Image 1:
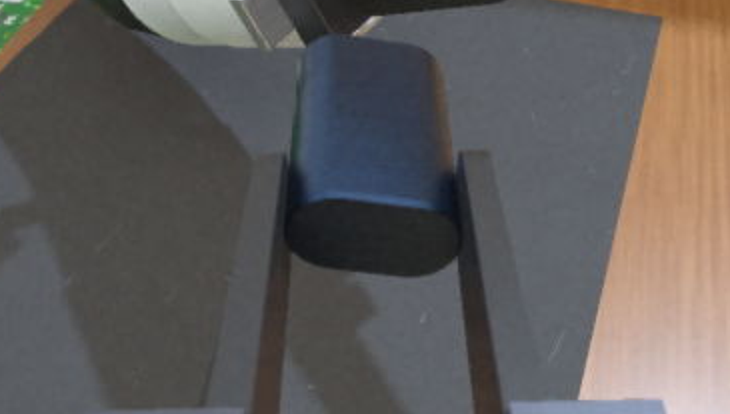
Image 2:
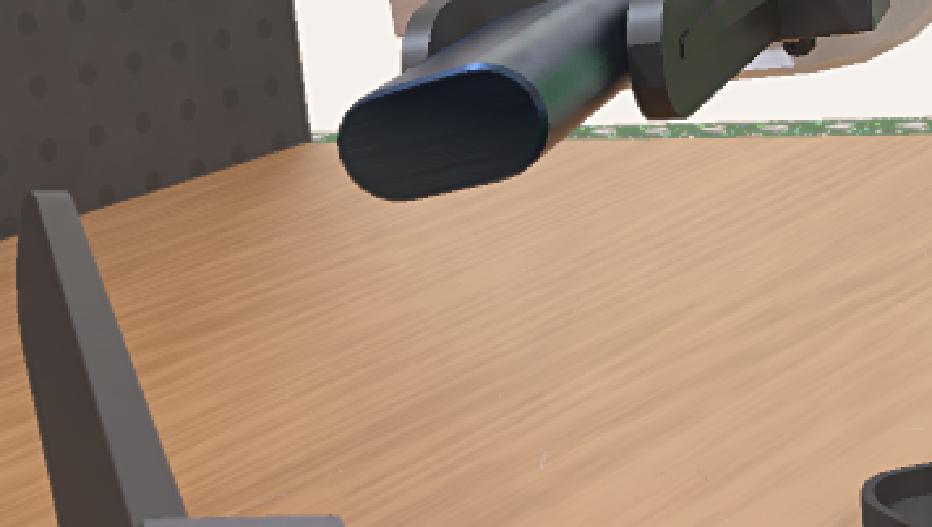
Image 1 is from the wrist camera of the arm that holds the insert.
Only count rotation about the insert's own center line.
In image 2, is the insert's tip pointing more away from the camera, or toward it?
toward
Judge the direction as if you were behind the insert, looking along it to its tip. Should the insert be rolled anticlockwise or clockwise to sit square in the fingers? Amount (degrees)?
anticlockwise, 10°
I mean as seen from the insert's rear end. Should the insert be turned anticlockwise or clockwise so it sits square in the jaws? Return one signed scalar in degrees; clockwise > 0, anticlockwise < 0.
-10
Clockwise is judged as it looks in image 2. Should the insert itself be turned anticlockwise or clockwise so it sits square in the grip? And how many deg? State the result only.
clockwise, 10°
